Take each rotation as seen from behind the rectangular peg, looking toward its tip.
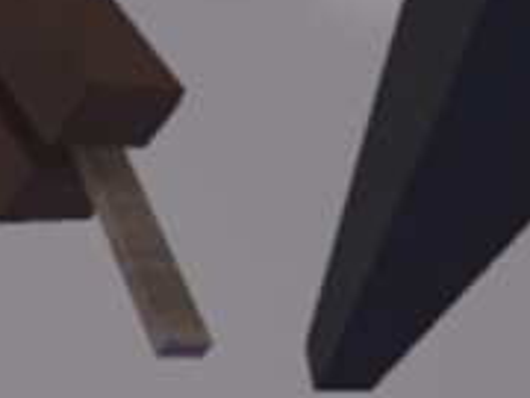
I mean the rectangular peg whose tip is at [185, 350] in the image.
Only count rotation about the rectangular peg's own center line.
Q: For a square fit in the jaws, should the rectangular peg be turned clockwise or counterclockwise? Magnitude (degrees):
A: Counterclockwise, 9°
